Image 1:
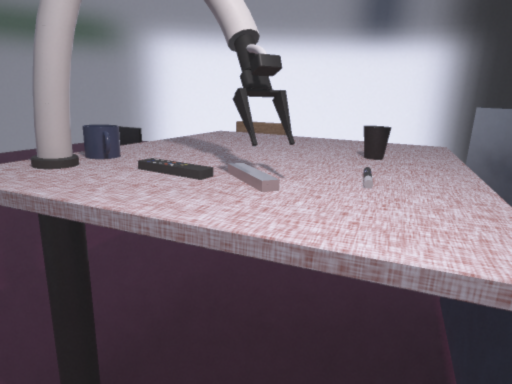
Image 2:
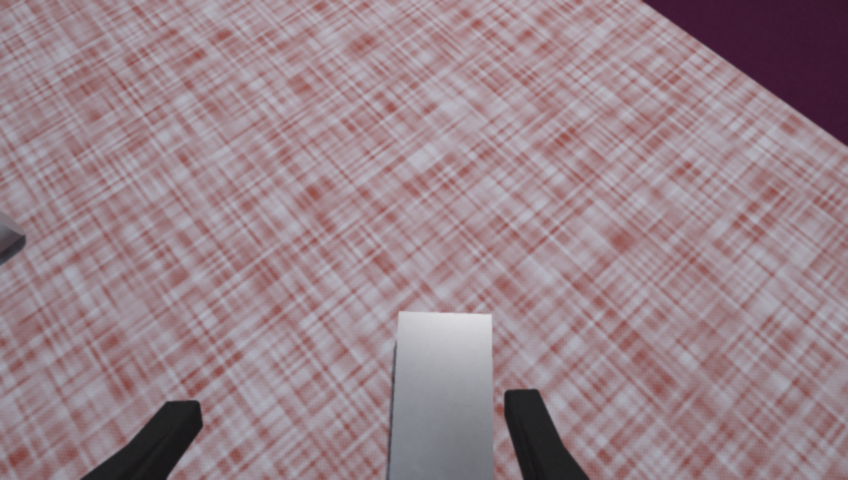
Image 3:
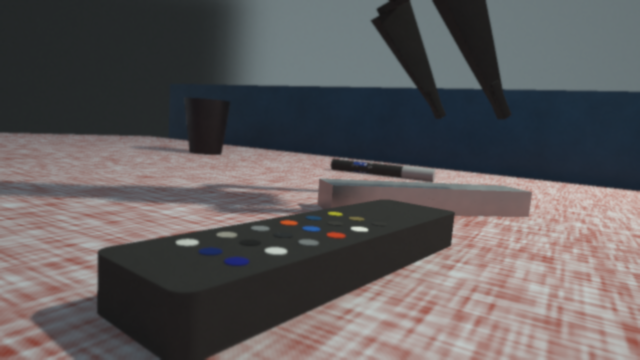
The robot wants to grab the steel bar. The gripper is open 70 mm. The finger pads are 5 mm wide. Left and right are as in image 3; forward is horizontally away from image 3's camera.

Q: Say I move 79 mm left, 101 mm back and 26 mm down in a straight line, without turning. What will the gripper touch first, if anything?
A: Nothing
